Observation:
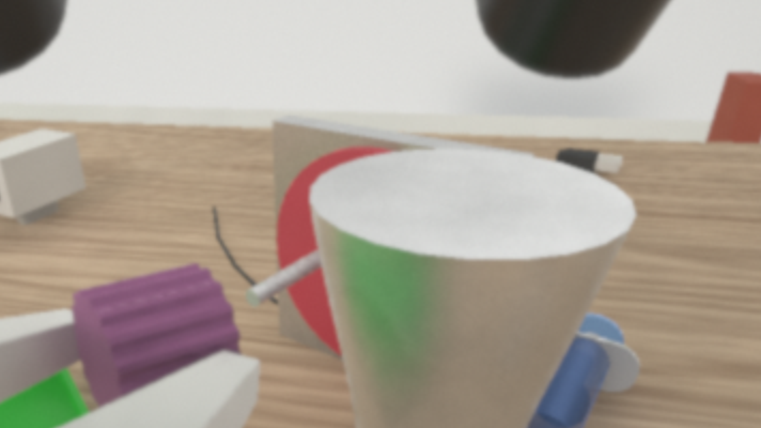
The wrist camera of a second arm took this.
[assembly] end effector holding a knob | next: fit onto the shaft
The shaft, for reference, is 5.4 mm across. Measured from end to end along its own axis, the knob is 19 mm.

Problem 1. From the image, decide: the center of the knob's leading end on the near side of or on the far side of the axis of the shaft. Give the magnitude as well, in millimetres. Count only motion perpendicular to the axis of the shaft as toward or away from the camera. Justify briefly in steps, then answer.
Leading end at (209, 327), shaft at (252, 298)
Gap along the axis ≈ 59.7 mm
Pushed straight on, it lands at (398, 213)
Its miss has a component of 166.1 px to the near side
Scale that way ≈ 2.84 px/mm
Offset = 166.1 / 2.84 = 58.5 mm
Answer: Near side, 58.5 mm
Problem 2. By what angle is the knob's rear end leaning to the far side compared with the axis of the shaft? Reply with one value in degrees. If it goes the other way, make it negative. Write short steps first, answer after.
If it were straight, the knob would be seen about 55° from end-on
It's seen about 67° from end-on
Its rear end leans 67 - 55 = 12° to the far side, so its leading end points to the near side
Answer: 12
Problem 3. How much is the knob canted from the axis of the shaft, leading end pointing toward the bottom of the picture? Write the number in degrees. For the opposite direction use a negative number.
14
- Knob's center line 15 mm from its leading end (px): (120, 353)
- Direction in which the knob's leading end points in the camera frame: [0.84, -0.25, 0.48]
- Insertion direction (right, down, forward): [0.64, -0.41, 0.65]
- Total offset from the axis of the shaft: 58.4 mm
